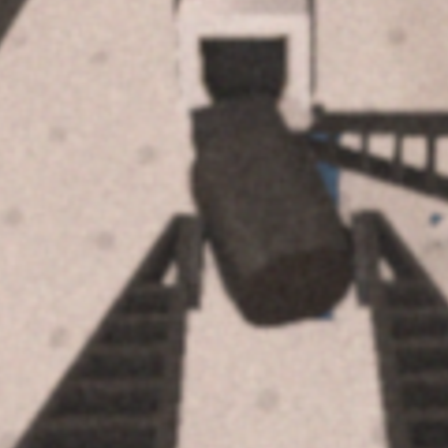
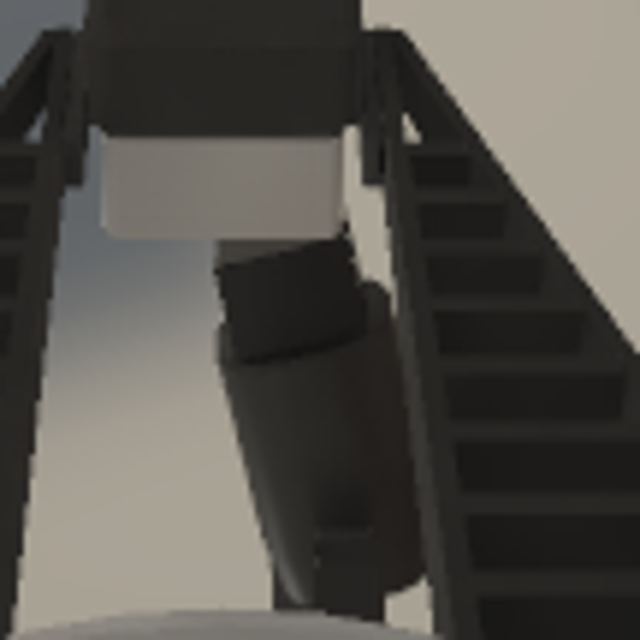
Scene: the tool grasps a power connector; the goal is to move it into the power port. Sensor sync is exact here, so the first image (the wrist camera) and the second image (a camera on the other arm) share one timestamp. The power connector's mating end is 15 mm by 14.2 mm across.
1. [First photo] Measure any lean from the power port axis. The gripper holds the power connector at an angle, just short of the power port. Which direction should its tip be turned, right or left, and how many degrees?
Right, 18 degrees

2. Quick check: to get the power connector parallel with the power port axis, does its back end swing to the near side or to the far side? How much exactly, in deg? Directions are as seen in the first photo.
near side, 13°

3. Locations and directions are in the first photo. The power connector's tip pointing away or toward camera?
toward

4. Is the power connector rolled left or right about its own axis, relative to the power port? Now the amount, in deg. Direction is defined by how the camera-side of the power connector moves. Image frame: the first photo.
0°

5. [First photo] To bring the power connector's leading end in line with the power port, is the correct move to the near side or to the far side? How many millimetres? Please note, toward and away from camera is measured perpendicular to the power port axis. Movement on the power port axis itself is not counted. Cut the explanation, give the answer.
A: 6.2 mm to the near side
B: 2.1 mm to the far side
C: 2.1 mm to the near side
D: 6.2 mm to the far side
A

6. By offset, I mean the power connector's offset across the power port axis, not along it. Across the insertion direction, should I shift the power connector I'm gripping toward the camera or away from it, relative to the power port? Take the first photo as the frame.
I should shift it toward the camera.
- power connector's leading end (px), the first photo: [230, 129]
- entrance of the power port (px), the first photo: [244, 74]
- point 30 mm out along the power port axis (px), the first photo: [242, 157]
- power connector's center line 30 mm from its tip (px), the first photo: [282, 252]
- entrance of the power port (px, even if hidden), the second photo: [223, 165]
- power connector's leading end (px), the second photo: [279, 227]
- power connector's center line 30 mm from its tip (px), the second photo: [344, 488]
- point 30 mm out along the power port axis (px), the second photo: [223, 394]
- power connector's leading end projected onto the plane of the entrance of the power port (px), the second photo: [281, 150]
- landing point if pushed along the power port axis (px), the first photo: [232, 104]
